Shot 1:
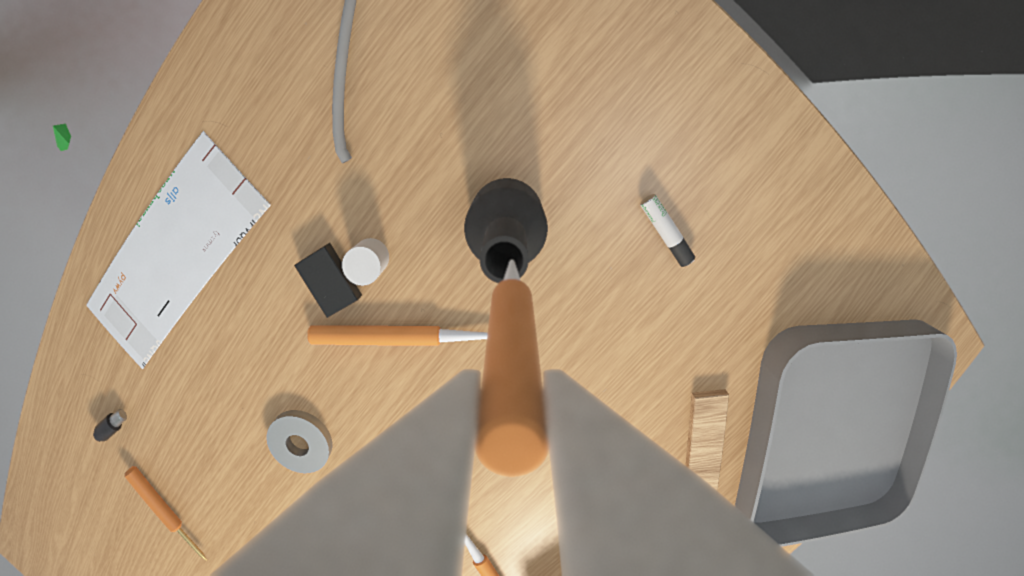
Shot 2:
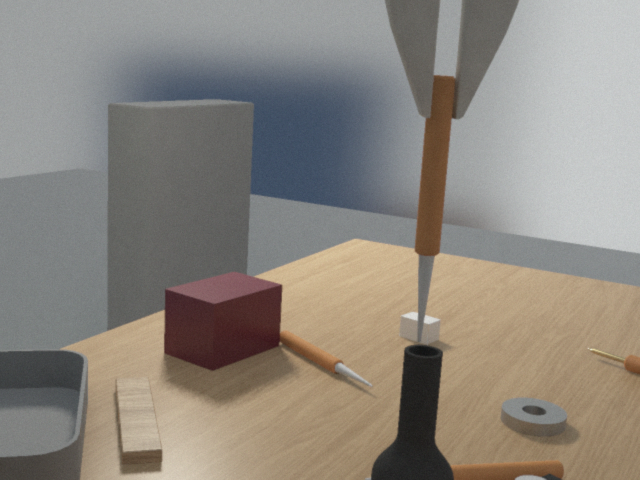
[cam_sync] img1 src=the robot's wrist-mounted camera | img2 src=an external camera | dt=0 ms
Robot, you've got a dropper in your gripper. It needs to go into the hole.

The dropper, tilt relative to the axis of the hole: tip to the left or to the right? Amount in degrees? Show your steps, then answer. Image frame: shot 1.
Tip at (512, 261)
50 mm back along its center line: (512, 305)
If it were straight, that would be at (512, 305)
The difference has a component of 0.0 px to the left
At about 3.68 px/mm, that's 0.0 / 3.68 = 0.0 mm
Its tail end leans asin(0.0 / 50) = 0° that way
Answer: 0 degrees
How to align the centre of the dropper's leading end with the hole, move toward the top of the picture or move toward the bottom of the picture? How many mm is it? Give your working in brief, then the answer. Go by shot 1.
Tip at (512, 261), hole at (504, 260)
Gap along the axis ≈ 5.1 mm
Pushed straight in, it lands at (512, 258)
Its miss has a component of 1.7 px toward the top of the picture
Scale that way ≈ 2.66 px/mm
Offset = 1.7 / 2.66 = 0.6 mm
Answer: 0.6 mm down
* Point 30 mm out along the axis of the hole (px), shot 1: (502, 282)
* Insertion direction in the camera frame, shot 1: [0.00, -0.28, 0.96]
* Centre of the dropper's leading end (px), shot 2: (419, 341)
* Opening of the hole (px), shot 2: (423, 351)
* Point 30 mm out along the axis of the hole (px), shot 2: (429, 289)
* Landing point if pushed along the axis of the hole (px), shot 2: (418, 351)
